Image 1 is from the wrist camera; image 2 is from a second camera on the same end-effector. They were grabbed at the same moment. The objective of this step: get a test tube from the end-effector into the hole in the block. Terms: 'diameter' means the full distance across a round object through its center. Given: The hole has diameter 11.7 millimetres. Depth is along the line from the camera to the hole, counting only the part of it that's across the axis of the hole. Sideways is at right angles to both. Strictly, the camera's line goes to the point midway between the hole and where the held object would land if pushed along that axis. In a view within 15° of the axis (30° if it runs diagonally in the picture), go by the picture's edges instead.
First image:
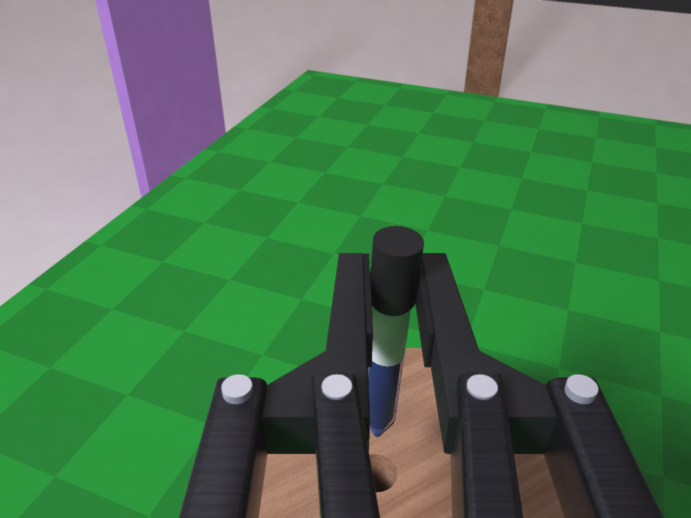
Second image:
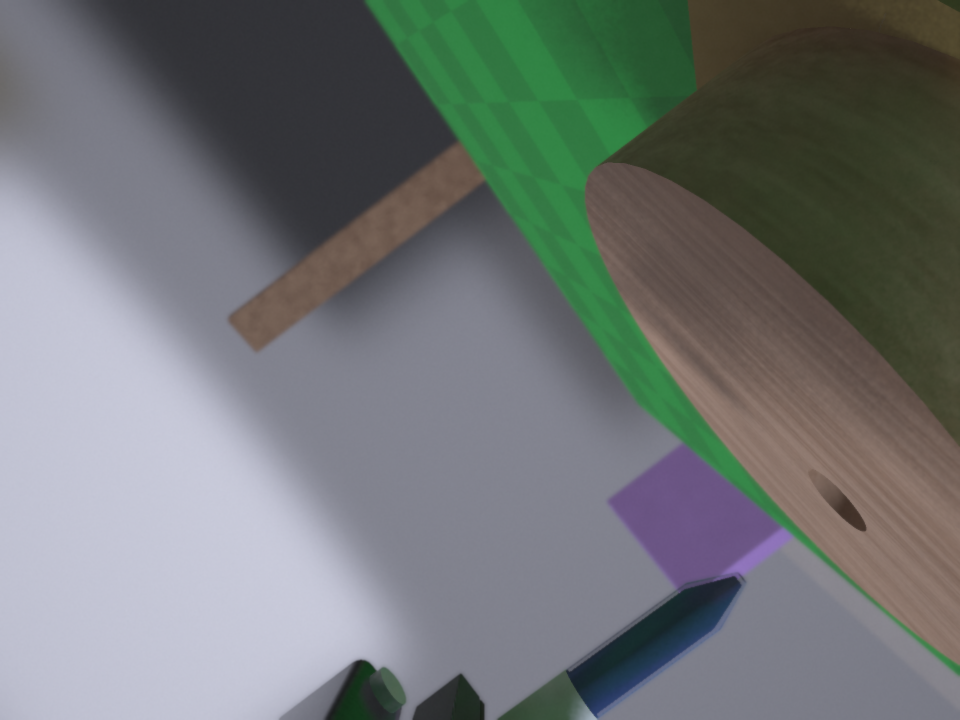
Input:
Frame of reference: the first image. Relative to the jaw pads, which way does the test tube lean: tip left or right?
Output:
Left

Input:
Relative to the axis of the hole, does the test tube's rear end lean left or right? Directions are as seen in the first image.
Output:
Right

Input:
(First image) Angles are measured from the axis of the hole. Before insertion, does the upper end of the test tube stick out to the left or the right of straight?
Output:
right

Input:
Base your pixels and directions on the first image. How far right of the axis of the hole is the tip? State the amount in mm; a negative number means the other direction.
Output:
-0.1

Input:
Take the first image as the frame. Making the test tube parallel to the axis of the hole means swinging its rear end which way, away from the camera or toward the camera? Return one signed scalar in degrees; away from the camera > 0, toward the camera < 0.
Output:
1

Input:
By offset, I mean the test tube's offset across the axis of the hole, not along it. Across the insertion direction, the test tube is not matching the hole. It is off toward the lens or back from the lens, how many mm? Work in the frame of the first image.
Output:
Toward the lens, 1.3 mm.

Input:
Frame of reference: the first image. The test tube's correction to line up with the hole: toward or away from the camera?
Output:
Away
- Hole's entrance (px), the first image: (375, 472)
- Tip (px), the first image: (377, 433)
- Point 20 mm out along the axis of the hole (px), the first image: (378, 425)
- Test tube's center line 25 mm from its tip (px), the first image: (384, 366)
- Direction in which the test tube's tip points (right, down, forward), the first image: [-0.03, 0.79, 0.62]
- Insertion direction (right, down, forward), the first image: [0.00, 0.80, 0.60]
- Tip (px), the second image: (742, 577)
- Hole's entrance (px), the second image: (836, 499)
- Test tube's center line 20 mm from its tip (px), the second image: (633, 656)
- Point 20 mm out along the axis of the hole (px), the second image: (730, 579)
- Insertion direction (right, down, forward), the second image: [0.80, -0.60, 0.00]
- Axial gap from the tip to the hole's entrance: 18.5 mm
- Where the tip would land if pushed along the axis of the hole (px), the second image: (841, 502)
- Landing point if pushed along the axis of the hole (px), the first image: (375, 477)
